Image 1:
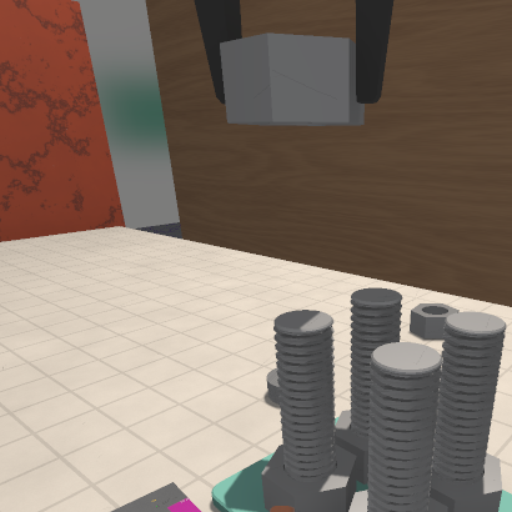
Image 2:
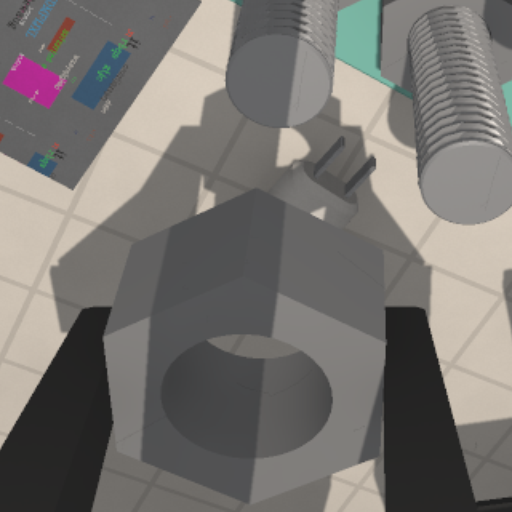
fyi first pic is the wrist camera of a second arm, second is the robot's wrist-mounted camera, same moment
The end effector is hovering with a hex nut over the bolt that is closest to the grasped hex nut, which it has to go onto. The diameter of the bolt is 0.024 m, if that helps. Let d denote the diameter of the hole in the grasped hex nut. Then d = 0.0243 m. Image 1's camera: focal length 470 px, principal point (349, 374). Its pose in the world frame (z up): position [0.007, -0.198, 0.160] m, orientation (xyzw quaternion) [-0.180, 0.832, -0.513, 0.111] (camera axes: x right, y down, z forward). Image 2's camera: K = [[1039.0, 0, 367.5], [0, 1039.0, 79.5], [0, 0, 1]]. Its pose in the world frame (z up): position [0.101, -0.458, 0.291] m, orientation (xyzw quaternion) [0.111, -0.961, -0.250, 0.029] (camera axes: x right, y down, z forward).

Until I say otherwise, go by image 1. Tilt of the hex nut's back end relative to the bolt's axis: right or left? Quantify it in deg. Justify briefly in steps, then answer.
Leading end at (298, 124)
20 mm back along its center line: (295, 49)
If it were straight, that would be at (295, 49)
The difference has a component of 0.3 px right
At about 3.34 px/mm, that's 0.3 / 3.34 = 0.1 mm
Its back end leans asin(0.1 / 20) = 0° that way
Answer: 0°

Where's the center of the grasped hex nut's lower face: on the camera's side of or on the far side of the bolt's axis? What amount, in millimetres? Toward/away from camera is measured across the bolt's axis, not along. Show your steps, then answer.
Image 1: leading end at (298, 124), bolt at (303, 319)
Image 2: leading end at (259, 301), bolt at (278, 84)
Let g be the gap along the axis, d the offset away from image 1's camera, and s the offset to the right in image 1
s ≈ 1.2 mm
In image 1 it looks 62.0 mm out along the axis: 0.94 g + 0.34 d = 62.0
In image 2 it looks 34.6 mm out along the axis: 0.5 g - 0.77 d - 0.39 s = 34.6
Solving: g = 66.8 mm, d = -2.2 mm
Answer: Camera's side, 2.2 mm
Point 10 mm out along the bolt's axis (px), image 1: (302, 294)
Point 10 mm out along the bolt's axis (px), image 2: (275, 107)
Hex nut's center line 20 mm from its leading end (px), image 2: (247, 396)
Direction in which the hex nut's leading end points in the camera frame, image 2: [0.00, -0.49, 0.87]
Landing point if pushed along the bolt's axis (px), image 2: (287, 92)
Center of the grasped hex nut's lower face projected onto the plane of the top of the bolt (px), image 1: (306, 321)

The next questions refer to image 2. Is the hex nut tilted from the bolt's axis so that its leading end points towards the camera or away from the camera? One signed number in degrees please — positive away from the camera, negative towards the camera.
0

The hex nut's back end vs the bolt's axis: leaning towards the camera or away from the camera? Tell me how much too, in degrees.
0°

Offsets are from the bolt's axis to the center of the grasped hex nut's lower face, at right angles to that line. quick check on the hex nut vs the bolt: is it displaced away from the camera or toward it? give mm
away from the camera, 1.7 mm

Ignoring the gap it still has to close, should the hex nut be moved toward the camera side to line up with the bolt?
Yes
